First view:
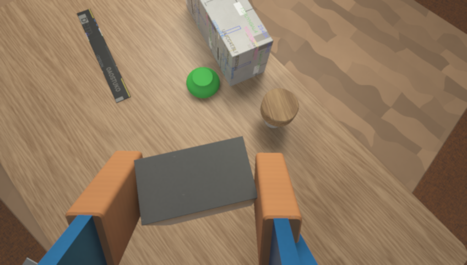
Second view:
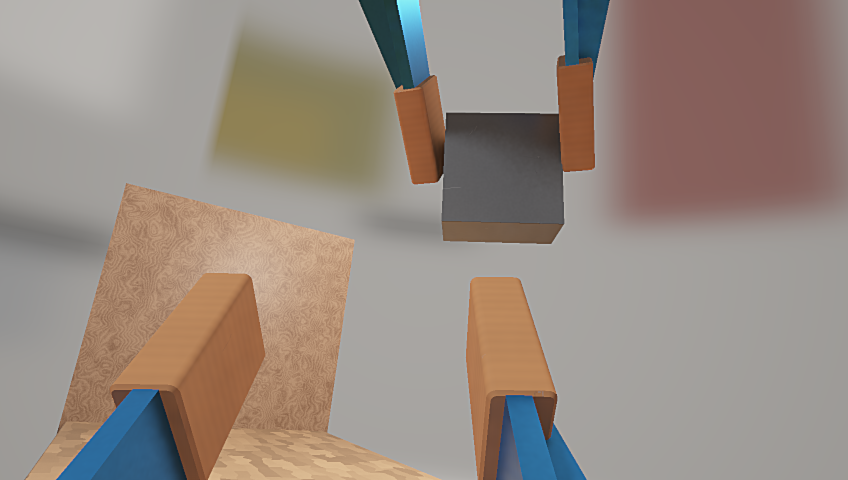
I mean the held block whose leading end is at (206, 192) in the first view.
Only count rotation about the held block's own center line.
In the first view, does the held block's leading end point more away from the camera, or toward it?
away

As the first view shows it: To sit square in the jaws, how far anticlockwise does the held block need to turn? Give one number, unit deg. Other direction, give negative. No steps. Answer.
-14

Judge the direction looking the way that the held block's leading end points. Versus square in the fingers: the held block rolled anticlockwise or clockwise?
anticlockwise
